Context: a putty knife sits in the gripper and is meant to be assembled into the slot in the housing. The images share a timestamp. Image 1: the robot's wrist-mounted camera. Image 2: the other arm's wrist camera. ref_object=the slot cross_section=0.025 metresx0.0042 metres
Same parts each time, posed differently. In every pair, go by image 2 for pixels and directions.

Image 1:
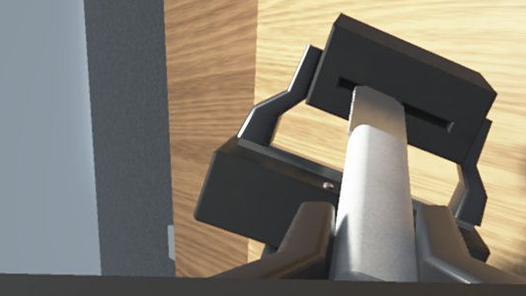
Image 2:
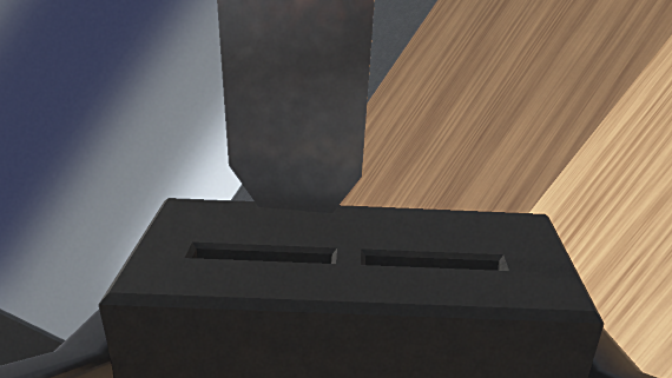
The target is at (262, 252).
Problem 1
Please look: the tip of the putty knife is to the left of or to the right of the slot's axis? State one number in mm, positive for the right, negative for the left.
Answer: 6.2
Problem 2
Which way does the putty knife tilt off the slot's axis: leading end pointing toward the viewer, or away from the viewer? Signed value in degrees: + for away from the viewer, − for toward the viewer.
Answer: 5
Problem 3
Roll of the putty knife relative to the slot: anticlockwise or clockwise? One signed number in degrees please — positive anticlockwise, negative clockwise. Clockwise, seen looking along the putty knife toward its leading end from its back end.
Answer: -2
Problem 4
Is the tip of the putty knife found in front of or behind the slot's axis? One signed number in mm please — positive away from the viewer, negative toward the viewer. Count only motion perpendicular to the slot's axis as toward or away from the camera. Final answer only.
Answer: 3.1
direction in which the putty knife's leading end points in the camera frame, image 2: [-0.08, 0.78, 0.62]

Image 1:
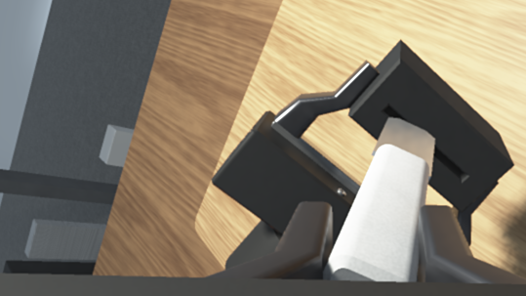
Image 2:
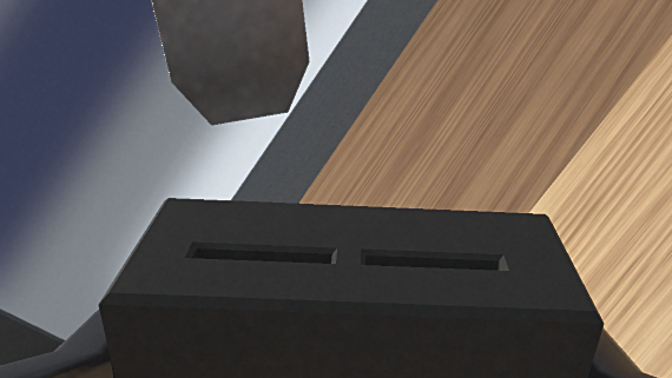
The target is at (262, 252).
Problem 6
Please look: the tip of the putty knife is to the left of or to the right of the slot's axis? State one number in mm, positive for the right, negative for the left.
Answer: -0.9
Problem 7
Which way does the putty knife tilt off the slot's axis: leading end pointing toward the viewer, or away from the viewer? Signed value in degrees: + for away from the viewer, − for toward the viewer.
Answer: -1
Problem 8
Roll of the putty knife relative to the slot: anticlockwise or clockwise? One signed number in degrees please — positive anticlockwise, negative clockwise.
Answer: 19
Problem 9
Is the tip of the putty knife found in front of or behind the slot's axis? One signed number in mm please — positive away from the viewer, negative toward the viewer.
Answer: 8.0
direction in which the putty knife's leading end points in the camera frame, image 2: [0.07, 0.83, 0.55]

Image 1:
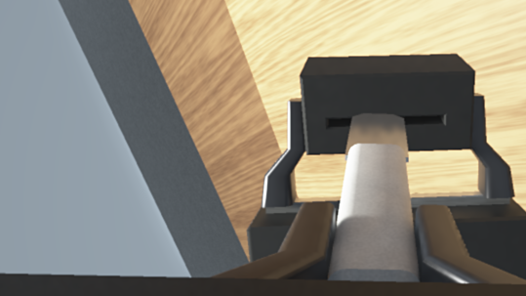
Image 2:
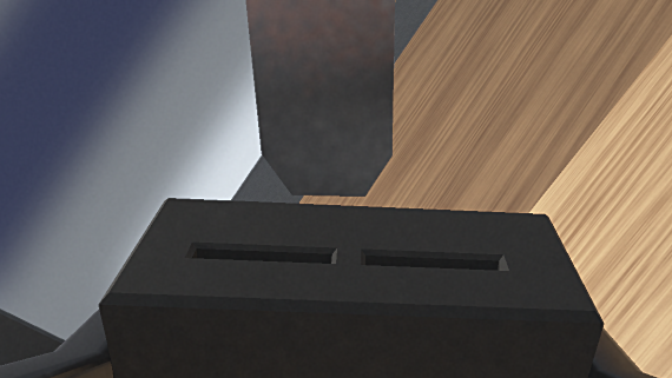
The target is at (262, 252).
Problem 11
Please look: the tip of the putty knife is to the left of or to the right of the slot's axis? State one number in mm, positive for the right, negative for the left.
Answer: 12.1
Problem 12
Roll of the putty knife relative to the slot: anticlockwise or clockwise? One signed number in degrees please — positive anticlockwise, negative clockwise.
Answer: -3
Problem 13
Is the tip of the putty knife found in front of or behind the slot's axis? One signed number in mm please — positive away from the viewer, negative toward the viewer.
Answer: 4.8
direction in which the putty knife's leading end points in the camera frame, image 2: [0.00, 0.83, 0.55]

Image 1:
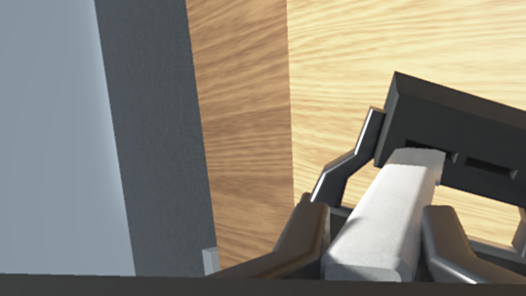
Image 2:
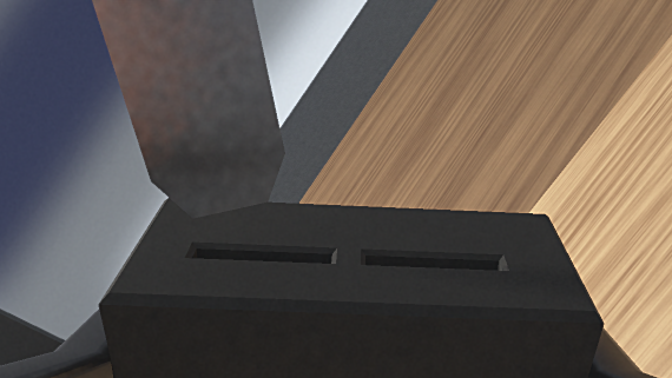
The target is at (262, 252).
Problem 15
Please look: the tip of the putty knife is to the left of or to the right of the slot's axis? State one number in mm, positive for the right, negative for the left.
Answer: -5.1
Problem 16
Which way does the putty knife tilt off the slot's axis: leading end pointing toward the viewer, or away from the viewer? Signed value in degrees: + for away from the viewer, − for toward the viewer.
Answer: -7
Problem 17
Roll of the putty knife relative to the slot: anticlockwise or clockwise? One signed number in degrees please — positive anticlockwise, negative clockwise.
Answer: 15
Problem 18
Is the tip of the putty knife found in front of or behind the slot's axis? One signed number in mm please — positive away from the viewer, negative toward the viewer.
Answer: 2.8
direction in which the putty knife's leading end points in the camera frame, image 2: [0.14, 0.87, 0.48]

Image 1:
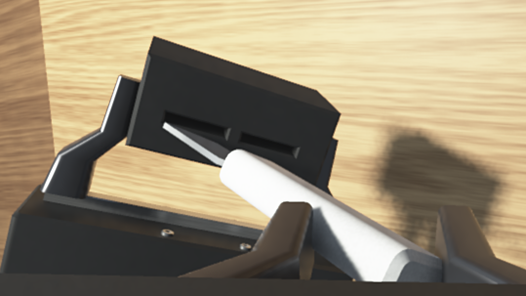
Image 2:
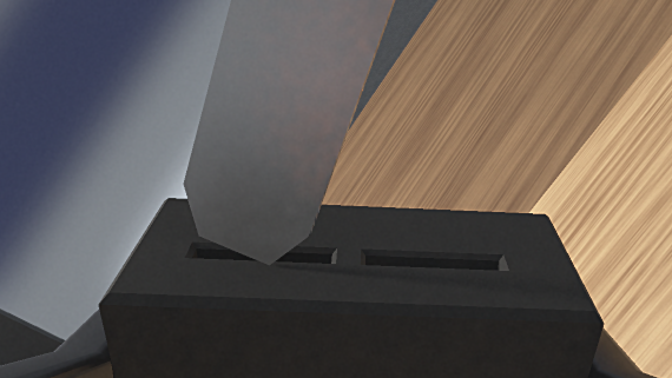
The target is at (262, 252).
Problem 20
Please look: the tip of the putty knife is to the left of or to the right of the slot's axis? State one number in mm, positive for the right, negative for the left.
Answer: -4.8
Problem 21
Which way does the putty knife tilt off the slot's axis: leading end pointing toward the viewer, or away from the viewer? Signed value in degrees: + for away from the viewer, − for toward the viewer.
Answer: -4
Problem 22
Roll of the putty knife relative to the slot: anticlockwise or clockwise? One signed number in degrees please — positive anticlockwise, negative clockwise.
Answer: -11
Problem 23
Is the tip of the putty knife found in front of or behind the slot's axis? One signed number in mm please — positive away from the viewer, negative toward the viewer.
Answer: -2.2
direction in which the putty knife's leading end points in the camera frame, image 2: [-0.36, 0.84, 0.40]

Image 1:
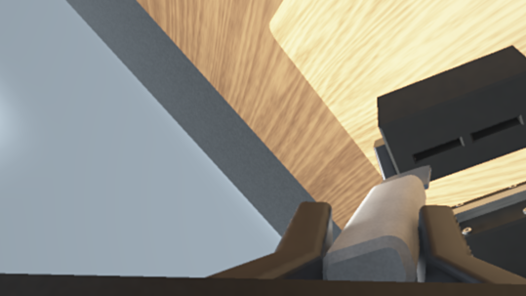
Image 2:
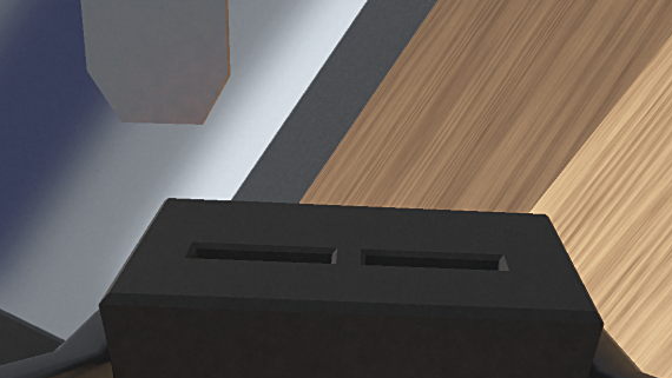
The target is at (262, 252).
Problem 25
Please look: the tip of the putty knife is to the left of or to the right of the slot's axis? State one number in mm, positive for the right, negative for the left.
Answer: -14.8
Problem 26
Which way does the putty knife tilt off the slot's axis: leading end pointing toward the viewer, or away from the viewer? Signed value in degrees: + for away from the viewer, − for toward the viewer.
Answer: -18
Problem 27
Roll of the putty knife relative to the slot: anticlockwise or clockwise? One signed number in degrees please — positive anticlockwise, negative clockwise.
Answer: -2
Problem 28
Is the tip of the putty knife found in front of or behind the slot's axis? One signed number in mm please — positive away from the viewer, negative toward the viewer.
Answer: 8.0
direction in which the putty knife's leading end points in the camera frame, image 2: [-0.03, 0.96, 0.27]
